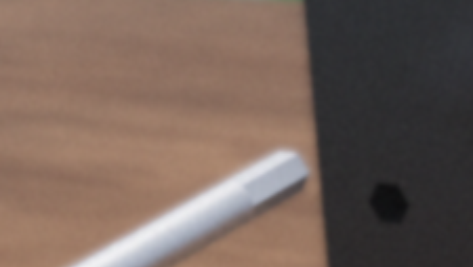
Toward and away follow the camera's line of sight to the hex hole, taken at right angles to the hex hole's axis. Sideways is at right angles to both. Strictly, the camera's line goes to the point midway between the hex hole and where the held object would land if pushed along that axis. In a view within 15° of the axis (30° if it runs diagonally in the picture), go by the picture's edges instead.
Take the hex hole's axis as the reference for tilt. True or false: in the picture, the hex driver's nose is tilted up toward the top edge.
True
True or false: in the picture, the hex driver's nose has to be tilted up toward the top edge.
False
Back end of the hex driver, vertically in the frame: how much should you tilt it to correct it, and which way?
3.4°, up
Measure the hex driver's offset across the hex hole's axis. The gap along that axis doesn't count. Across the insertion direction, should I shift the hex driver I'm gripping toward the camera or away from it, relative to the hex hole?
I should shift it away from the camera.
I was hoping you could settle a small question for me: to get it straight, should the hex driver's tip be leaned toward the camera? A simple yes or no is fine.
No
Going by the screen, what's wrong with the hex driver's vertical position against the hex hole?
It's high
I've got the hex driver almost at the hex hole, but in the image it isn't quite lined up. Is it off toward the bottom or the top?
top
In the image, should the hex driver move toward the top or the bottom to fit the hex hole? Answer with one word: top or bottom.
bottom
